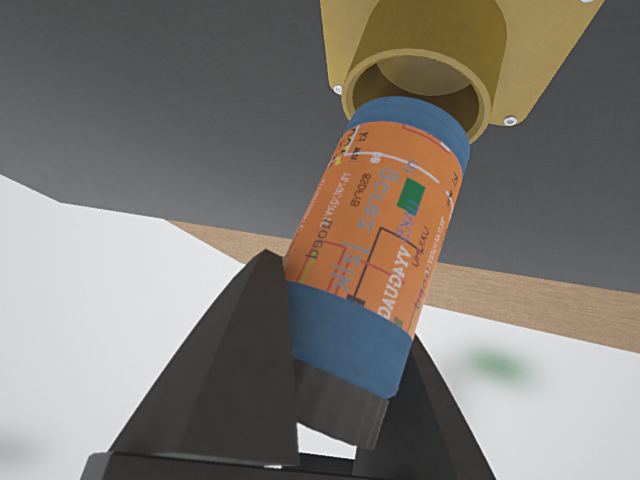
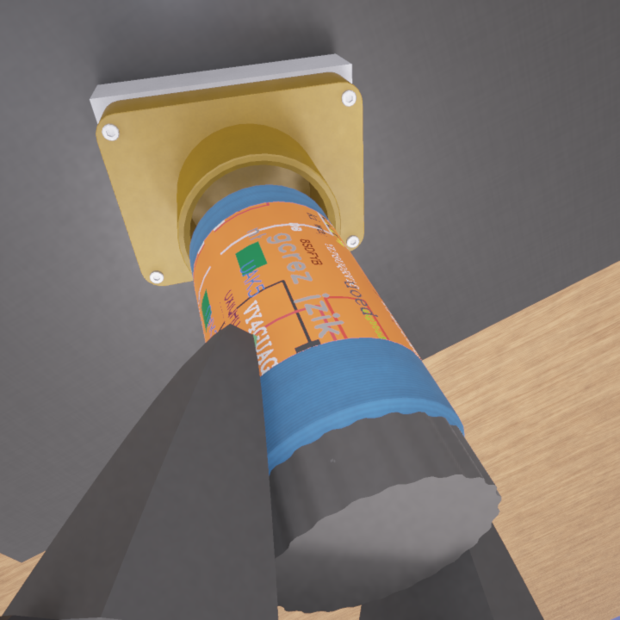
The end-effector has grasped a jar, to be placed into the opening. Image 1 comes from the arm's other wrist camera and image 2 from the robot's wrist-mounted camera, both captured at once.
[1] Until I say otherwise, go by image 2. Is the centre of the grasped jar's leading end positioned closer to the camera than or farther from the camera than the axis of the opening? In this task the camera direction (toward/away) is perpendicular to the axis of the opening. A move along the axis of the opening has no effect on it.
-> closer

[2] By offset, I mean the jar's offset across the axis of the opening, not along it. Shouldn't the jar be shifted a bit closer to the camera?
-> No
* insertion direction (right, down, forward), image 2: [-0.22, -0.58, 0.79]

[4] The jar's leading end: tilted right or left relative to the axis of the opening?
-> left

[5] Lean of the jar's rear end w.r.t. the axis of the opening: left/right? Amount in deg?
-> right, 3°
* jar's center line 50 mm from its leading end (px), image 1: (359, 260)
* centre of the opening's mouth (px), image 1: (410, 113)

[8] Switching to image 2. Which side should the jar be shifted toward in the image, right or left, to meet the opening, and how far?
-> Right, 1.4 mm

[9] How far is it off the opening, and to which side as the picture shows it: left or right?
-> 1.4 mm to the left
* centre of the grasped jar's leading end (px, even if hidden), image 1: (406, 141)

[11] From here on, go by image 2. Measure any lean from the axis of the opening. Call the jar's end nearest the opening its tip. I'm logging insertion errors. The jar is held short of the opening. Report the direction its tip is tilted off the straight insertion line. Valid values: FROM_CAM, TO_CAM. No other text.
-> TO_CAM

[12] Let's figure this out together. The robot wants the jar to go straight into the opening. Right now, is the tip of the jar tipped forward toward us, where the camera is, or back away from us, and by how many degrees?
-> Forward toward us, 4 degrees.
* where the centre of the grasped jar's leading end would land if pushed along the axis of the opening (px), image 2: (256, 232)
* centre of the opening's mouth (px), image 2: (262, 236)
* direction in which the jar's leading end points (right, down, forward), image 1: [0.39, -0.86, 0.34]
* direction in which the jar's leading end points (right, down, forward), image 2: [-0.29, -0.62, 0.73]
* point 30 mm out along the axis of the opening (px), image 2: (277, 284)
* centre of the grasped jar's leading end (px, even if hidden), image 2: (261, 249)
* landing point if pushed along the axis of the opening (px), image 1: (414, 116)
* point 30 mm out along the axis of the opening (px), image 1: (389, 181)

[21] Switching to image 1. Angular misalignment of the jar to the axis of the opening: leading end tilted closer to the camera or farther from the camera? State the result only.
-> farther

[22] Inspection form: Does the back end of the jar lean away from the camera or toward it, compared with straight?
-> The back end leans 4° toward the camera.

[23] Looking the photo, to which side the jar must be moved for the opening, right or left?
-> Left
